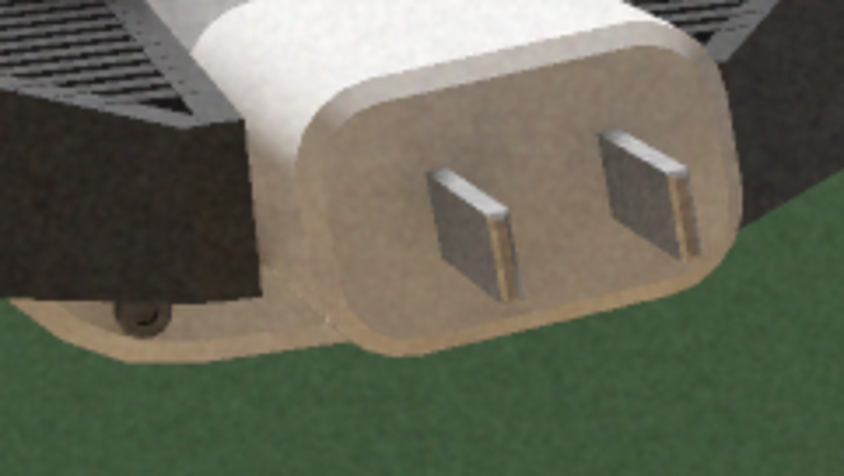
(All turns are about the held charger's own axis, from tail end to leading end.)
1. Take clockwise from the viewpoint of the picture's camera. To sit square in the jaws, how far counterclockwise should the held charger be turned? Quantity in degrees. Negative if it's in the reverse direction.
-5
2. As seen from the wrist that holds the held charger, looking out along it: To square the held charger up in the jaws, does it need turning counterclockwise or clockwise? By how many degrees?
5 degrees counterclockwise
